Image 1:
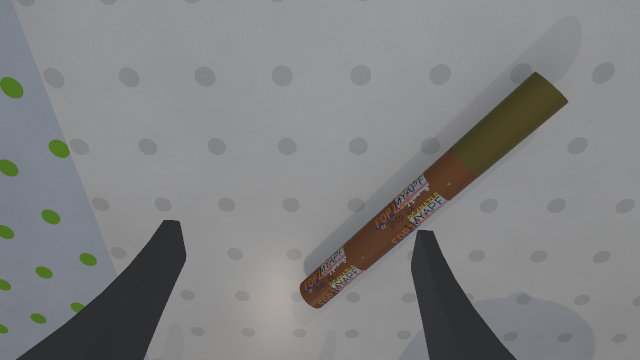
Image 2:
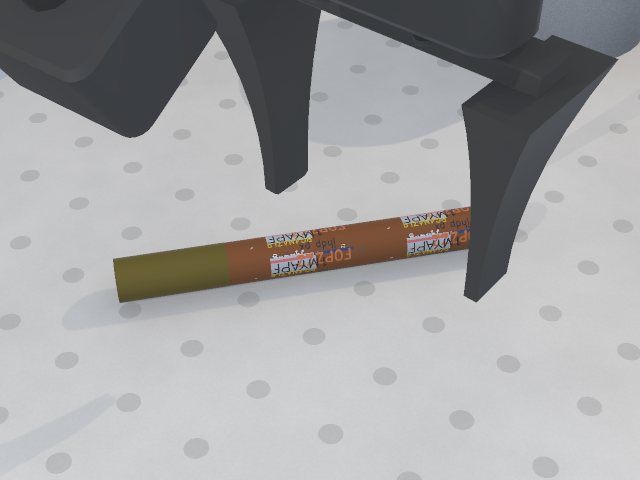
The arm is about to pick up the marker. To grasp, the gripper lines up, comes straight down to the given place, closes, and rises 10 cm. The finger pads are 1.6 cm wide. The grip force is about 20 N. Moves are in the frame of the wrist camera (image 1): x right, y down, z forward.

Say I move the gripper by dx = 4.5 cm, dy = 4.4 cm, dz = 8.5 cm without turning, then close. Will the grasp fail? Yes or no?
Yes

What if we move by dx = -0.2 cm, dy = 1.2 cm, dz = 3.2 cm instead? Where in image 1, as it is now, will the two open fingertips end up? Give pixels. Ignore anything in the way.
(207, 256) and (390, 263)

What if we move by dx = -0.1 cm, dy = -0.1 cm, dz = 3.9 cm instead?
(212, 222) and (387, 229)

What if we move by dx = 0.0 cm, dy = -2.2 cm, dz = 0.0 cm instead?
(183, 167) and (413, 175)

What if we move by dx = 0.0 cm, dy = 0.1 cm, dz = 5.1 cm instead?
(223, 223) and (386, 229)
